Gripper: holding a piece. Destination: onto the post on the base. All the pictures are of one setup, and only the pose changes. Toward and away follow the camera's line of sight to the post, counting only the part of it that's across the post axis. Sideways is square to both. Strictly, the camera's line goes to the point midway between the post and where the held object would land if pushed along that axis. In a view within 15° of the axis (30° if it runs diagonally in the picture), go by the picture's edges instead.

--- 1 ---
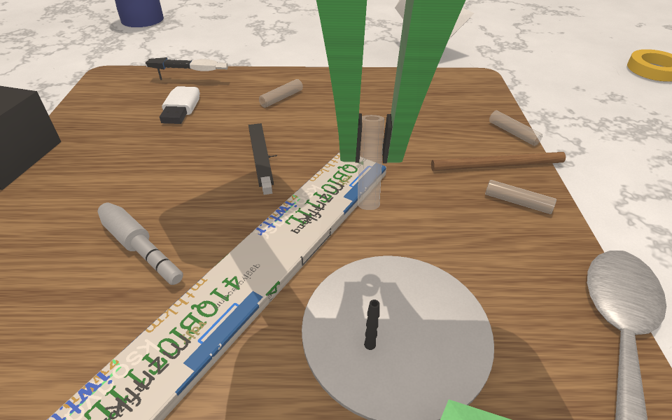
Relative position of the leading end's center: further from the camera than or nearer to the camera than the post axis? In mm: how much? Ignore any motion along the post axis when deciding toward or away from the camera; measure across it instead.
Further, 30.6 mm

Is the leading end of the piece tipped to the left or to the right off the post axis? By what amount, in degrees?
Right, 2°

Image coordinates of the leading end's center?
(368, 205)

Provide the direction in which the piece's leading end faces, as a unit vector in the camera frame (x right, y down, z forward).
[-0.01, 0.89, 0.45]

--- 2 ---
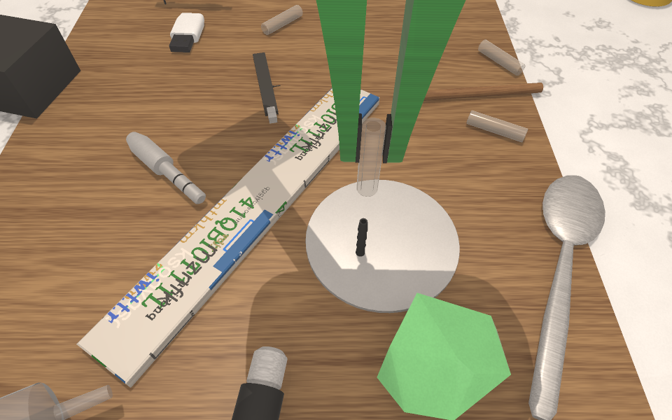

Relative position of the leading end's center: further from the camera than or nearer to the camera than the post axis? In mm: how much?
0.0 mm

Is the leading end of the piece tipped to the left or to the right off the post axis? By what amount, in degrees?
0°

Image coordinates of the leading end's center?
(367, 188)

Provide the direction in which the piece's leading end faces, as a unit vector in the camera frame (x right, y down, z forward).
[-0.01, 0.58, 0.81]

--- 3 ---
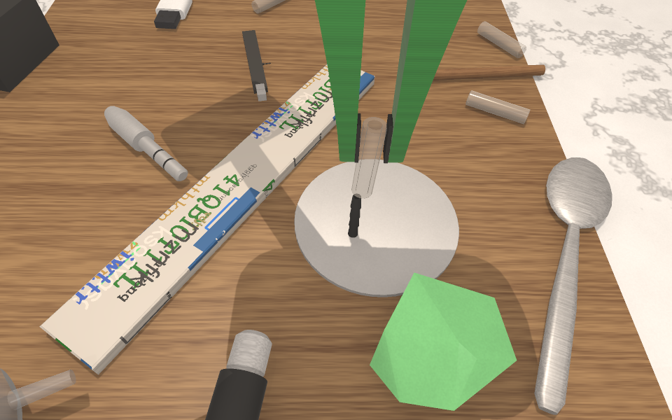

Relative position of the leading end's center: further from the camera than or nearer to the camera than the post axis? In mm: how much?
Nearer, 0.6 mm

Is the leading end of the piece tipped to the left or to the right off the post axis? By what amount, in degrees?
Left, 3°

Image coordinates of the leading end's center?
(361, 190)

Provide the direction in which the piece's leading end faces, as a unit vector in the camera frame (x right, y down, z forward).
[-0.09, 0.62, 0.78]

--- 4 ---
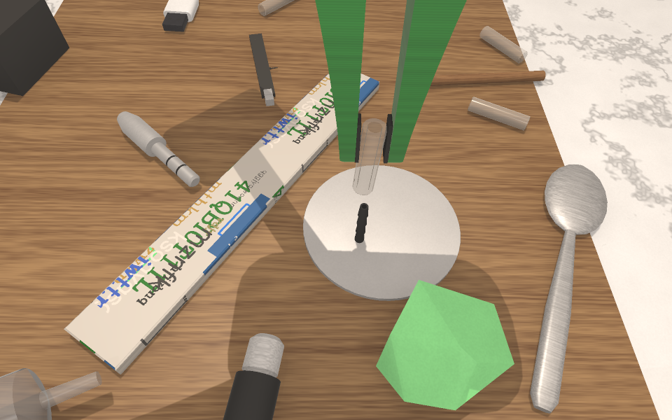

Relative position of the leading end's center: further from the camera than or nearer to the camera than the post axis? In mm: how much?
Nearer, 1.0 mm

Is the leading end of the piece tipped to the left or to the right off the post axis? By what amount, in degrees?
Left, 2°

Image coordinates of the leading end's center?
(362, 187)

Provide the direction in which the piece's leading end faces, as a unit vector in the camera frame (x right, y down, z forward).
[-0.07, 0.55, 0.83]

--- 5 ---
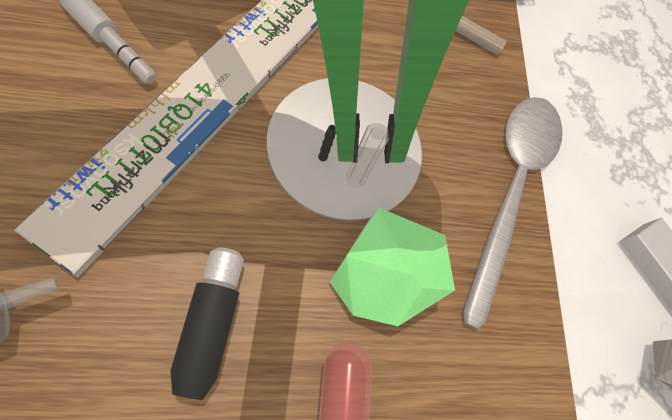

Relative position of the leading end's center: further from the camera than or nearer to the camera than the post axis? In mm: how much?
Nearer, 16.2 mm

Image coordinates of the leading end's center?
(355, 178)

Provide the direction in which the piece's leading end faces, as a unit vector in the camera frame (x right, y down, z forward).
[-0.18, 0.38, 0.91]

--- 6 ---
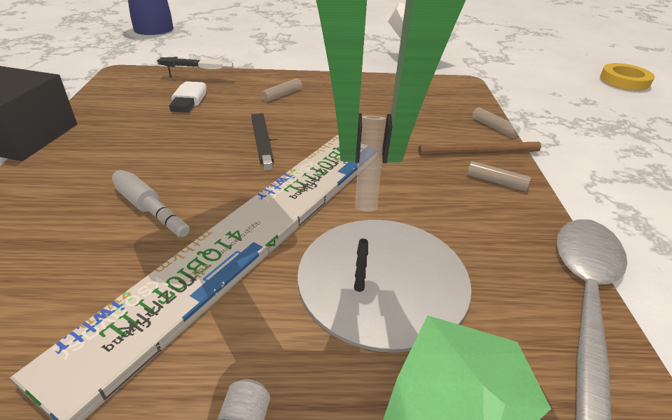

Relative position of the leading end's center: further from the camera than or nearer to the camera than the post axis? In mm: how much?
Further, 2.6 mm

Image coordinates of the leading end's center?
(366, 208)

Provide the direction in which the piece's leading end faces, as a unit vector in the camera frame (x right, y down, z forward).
[-0.06, 0.94, 0.34]

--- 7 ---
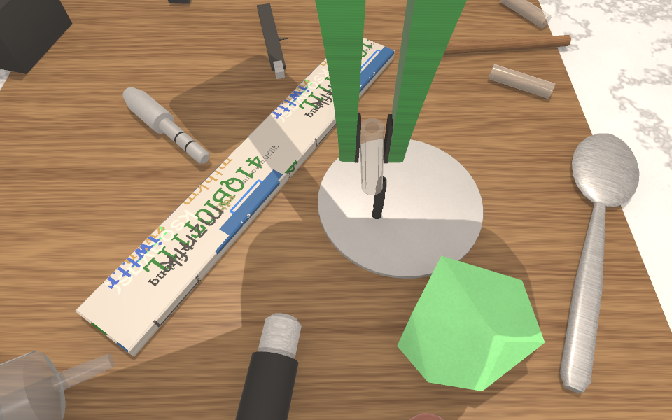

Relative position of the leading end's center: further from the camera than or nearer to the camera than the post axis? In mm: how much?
Nearer, 4.1 mm

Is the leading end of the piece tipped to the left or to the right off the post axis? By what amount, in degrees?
Right, 4°

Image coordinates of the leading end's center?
(372, 187)

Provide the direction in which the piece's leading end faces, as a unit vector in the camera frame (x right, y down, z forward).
[0.07, 0.55, 0.83]

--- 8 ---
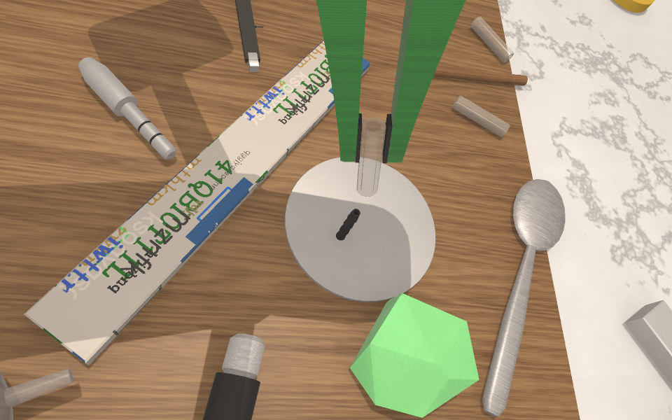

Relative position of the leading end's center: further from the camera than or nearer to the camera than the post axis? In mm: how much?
Further, 2.8 mm

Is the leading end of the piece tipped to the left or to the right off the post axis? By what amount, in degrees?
Right, 16°

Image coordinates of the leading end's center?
(367, 188)

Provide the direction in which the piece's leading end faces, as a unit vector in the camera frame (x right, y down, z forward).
[-0.01, 0.58, 0.81]
